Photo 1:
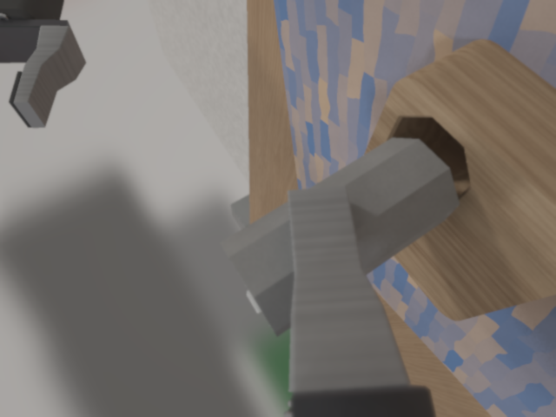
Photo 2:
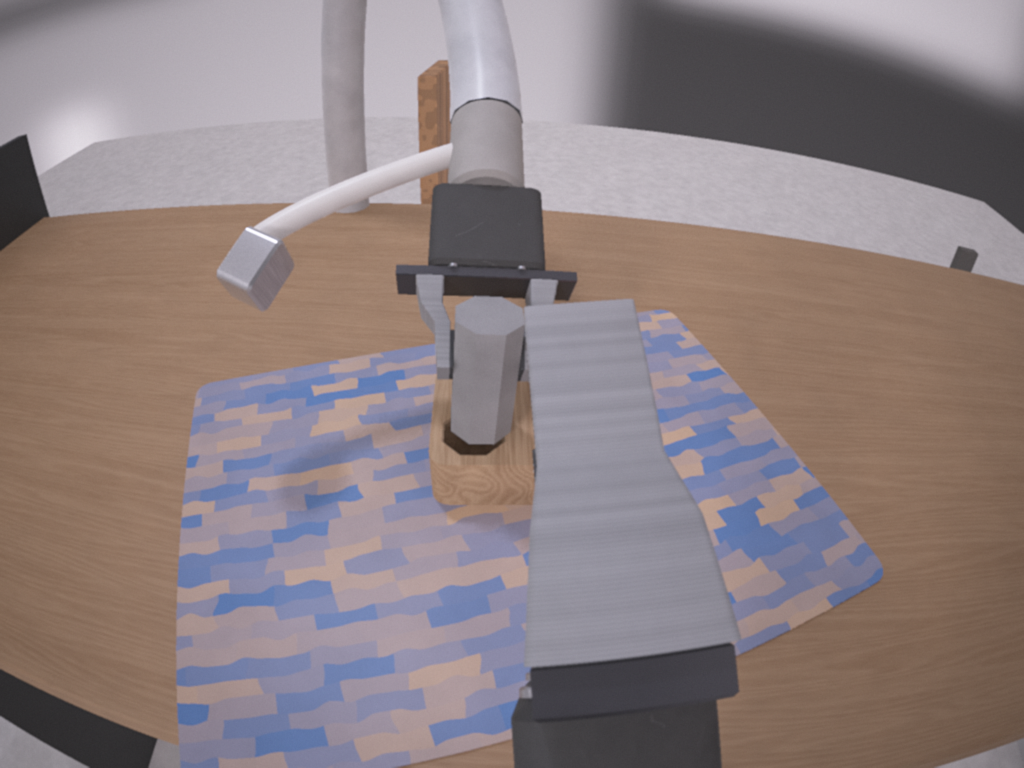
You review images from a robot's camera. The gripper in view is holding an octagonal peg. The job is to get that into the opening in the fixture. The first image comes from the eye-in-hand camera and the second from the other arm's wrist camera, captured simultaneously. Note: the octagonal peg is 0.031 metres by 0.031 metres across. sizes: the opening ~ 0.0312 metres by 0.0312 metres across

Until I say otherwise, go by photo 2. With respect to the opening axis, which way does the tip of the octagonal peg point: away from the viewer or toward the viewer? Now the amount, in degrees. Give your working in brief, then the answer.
Tip at (480, 422)
50 mm back along its center line: (487, 346)
If it were straight, that would be at (480, 346)
The difference has a component of 0.0 px away from the viewer
At about 1.27 px/mm, that's 0.0 / 1.27 = 0.0 mm
Its tail end leans asin(0.0 / 50) = 0° that way
Answer: 0°
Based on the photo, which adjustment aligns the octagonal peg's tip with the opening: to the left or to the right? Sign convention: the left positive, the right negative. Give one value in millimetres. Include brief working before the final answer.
Tip at (480, 422), opening at (473, 432)
Gap along the axis ≈ 4.0 mm
Pushed straight in, it lands at (480, 428)
Its miss has a component of 6.9 px to the right
Scale that way ≈ 1.89 px/mm
Offset = 6.9 / 1.89 = 3.7 mm
Answer: +3.7
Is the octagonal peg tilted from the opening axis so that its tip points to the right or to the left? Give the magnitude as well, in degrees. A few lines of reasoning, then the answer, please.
Tip at (480, 422)
50 mm back along its center line: (487, 346)
If it were straight, that would be at (480, 346)
The difference has a component of 6.2 px to the right
At about 2.13 px/mm, that's 6.2 / 2.13 = 2.9 mm
Its tail end leans asin(2.9 / 50) = 3° that way, so its tip points to the left
Answer: Left, 3°
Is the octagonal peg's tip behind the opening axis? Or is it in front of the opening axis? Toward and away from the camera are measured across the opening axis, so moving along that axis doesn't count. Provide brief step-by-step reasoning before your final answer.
Photo 2: tip at (480, 422), opening at (473, 432)
Photo 1: tip at (418, 179), opening at (424, 161)
Let g be the gap along the axis, d the offset away from photo 2's camera, and s the offset to the right in photo 2
s ≈ 3.6 mm
In photo 2 it looks 4.9 mm out along the axis: 0.71 g + 0.71 d - 0.01 s = 4.9
In photo 1 it looks 3.9 mm across the axis (down is positive): 0.96 d + 0.27 s = 3.9
Solving: g = 3.9 mm, d = 3.1 mm
Answer: Behind
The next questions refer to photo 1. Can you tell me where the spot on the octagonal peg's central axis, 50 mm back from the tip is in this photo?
(297, 258)
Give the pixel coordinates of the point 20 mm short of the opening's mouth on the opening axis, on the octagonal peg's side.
(379, 189)
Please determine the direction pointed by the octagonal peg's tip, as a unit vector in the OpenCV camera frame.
[0.84, -0.51, 0.19]
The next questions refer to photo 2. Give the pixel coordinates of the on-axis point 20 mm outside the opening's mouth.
(473, 404)
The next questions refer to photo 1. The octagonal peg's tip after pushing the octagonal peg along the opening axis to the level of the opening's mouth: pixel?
(426, 173)
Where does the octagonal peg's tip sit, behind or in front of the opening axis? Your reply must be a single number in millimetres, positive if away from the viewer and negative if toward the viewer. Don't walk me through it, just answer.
+2.8
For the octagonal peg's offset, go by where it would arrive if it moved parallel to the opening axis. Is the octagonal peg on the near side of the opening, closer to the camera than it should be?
No
